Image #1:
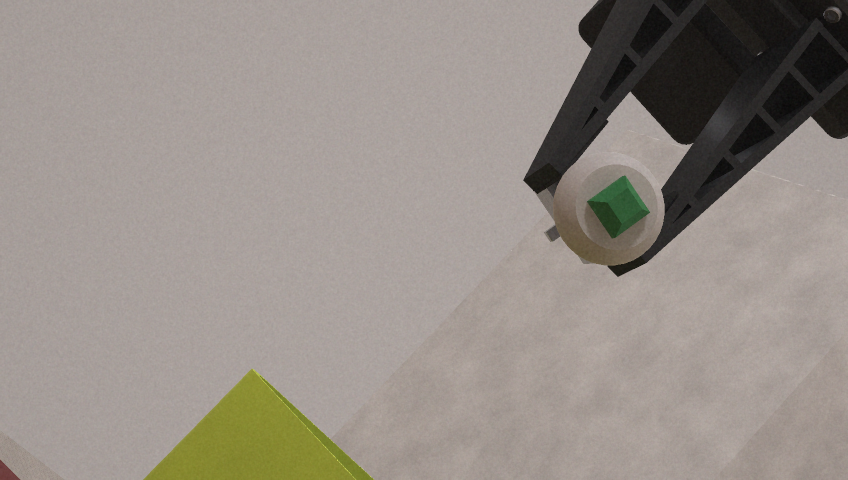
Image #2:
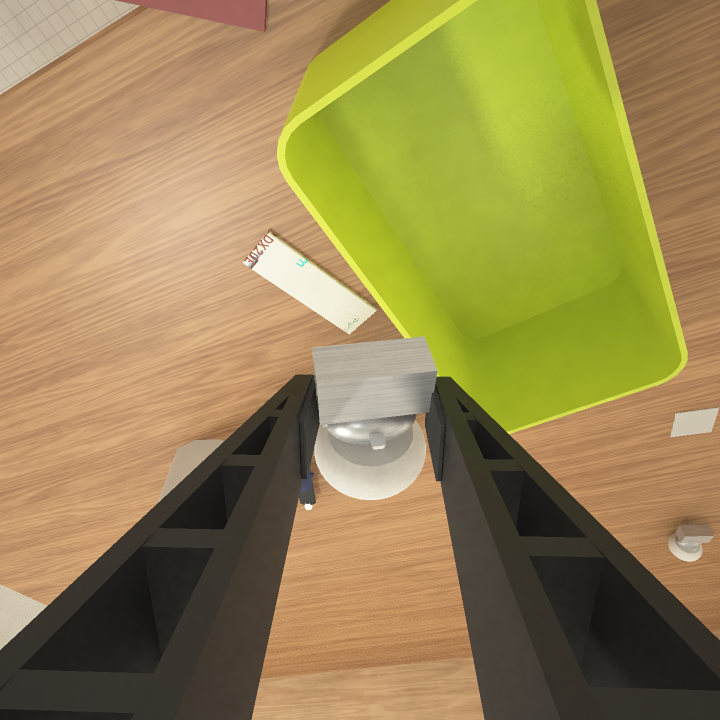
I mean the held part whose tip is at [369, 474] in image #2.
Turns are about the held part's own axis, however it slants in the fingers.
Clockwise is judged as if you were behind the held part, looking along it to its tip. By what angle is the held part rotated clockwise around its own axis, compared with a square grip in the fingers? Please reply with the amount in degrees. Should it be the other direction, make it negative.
-11
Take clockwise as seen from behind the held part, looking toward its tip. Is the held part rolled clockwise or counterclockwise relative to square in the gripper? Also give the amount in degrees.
11 deg counterclockwise
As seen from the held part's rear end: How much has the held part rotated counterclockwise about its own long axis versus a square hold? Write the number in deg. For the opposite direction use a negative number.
+11
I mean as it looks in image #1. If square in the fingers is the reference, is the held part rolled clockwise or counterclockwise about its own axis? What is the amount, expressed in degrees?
11 deg clockwise
